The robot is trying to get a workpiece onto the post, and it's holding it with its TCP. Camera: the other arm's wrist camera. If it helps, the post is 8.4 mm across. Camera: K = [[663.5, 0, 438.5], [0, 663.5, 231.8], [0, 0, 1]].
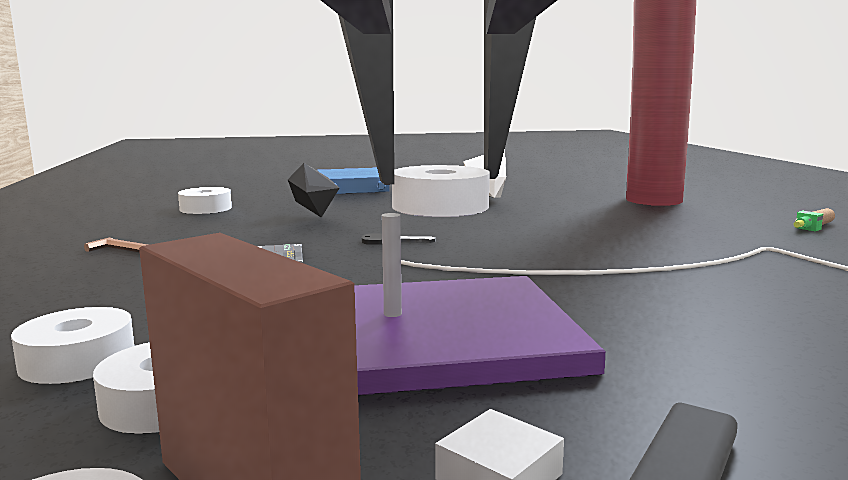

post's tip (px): (391, 214)
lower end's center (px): (440, 206)
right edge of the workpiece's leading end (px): (488, 206)
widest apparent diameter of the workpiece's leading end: 96 px
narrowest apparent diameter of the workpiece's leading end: 19 px
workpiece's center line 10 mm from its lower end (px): (440, 185)
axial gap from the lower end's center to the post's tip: 1.8 mm
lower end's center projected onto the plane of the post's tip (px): (440, 210)
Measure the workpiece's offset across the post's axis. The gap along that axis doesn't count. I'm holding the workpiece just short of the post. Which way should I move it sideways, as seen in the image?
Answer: Left.
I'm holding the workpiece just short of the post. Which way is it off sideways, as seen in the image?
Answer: Right.
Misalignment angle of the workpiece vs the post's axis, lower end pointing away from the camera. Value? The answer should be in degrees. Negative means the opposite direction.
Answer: 0
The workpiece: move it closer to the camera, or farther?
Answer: Closer
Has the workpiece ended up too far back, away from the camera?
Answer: Yes
